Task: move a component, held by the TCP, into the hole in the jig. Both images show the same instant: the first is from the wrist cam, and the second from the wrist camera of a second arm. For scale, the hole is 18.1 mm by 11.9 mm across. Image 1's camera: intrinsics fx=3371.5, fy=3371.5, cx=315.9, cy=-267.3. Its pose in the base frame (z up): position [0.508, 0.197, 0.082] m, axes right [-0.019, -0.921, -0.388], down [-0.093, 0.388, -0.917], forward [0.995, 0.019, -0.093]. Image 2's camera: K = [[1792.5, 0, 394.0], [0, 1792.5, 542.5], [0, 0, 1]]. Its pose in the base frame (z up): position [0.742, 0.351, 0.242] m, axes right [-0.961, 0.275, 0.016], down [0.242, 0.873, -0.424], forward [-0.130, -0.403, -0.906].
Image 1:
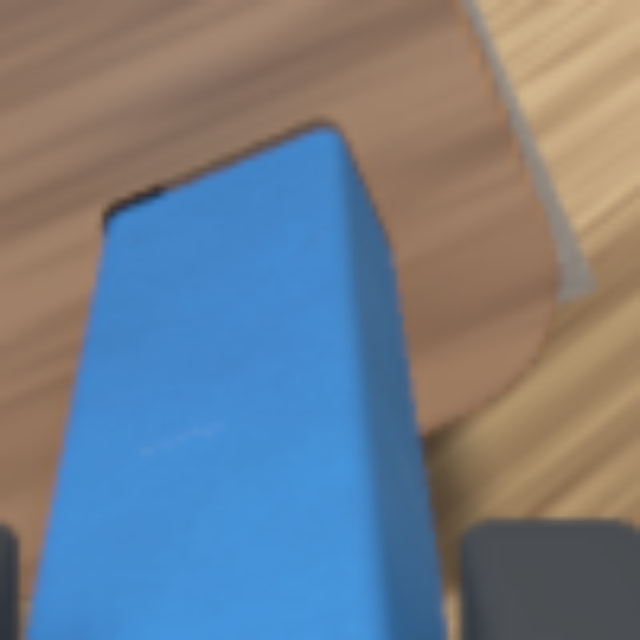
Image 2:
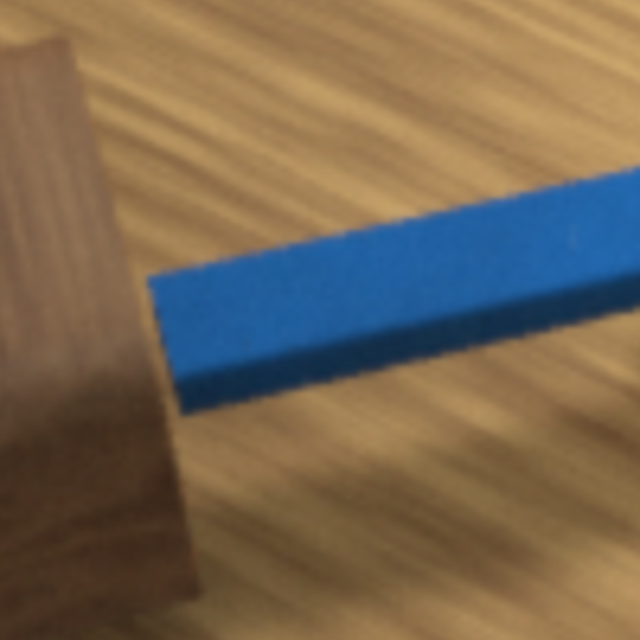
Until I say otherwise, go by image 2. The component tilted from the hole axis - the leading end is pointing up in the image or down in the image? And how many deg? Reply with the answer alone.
0.3° up
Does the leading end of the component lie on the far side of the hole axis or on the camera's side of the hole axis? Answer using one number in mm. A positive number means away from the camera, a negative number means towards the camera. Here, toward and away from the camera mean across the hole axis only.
+0.1
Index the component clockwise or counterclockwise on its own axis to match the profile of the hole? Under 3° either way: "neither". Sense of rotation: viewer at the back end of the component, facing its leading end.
neither
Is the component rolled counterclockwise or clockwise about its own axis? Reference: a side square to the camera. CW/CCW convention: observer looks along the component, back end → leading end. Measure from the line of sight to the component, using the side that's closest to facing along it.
clockwise
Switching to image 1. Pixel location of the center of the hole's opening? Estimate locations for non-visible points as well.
[246, 238]
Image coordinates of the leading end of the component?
[249, 248]
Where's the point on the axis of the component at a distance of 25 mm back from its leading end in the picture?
[247, 349]
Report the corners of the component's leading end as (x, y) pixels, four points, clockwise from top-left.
[99, 222], [336, 123], [400, 274], [164, 372]
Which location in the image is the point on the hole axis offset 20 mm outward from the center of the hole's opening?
[246, 315]
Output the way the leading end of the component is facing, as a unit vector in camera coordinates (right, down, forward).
[-0.01, -0.10, 1.00]
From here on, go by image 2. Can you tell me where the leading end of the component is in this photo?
[163, 347]
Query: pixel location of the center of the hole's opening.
[142, 354]
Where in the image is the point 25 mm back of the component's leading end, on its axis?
[339, 307]
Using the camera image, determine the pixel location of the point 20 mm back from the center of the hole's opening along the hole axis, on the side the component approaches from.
[283, 321]
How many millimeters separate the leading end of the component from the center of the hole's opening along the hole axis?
3.1 mm
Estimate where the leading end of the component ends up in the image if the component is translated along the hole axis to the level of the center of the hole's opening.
[142, 352]
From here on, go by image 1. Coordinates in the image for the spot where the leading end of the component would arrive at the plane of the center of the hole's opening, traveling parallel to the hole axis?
[250, 237]
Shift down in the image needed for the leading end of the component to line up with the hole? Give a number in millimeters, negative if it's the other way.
+0.1
